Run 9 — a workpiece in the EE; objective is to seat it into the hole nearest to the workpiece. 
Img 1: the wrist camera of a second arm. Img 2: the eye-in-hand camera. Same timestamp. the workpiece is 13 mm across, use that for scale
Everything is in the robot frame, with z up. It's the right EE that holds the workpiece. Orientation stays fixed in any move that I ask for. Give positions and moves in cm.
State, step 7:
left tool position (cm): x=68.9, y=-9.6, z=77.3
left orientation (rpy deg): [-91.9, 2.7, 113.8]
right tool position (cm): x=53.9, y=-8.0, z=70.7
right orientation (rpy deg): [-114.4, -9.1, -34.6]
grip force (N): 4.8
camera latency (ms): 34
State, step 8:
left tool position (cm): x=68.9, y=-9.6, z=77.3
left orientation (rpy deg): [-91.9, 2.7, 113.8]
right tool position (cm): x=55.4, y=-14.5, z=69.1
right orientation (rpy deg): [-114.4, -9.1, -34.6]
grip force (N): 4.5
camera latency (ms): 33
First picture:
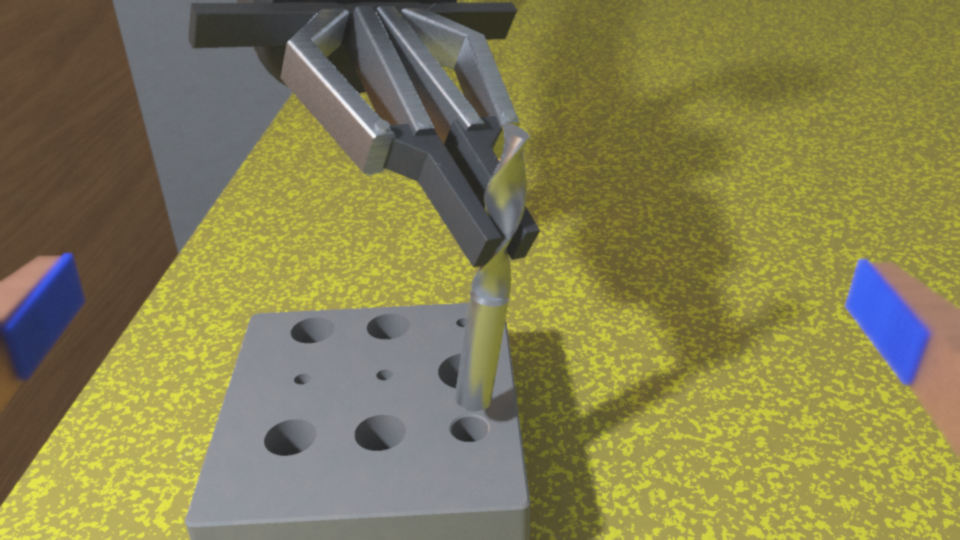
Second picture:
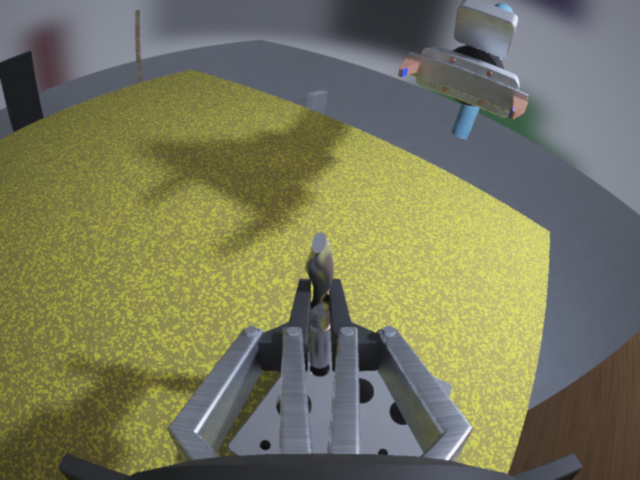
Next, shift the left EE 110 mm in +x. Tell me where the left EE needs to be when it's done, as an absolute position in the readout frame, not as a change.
x=79.9, y=-9.6, z=77.3

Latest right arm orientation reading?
[-114.4, -9.1, -34.6]
